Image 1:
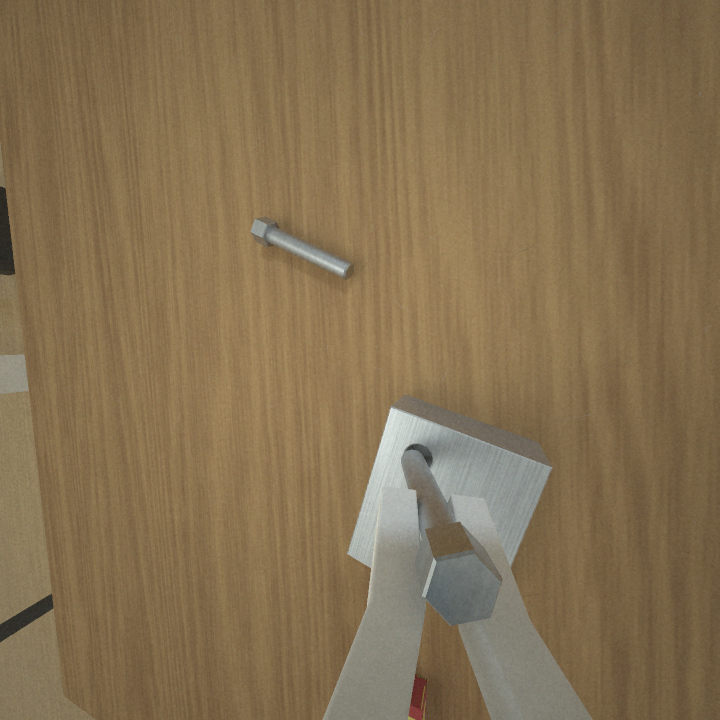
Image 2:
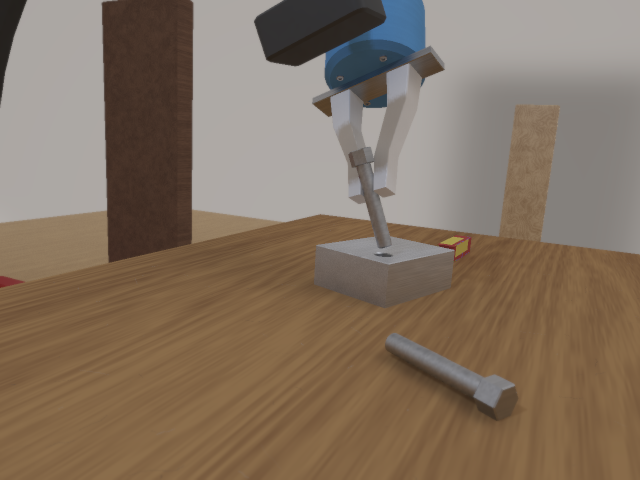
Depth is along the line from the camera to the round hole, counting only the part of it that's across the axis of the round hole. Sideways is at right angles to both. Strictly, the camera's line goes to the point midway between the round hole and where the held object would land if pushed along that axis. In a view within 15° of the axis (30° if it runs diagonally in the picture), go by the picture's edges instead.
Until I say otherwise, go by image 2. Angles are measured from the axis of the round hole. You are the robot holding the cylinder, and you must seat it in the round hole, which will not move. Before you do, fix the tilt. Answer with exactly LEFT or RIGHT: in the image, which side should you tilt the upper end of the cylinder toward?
RIGHT

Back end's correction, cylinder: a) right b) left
a

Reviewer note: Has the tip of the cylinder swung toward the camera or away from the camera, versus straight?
The tip has swung 4° toward the camera.

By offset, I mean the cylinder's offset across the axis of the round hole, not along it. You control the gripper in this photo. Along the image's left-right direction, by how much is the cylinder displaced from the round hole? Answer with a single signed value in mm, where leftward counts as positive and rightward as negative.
-1 mm

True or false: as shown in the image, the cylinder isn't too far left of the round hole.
True

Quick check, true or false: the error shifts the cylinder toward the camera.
True
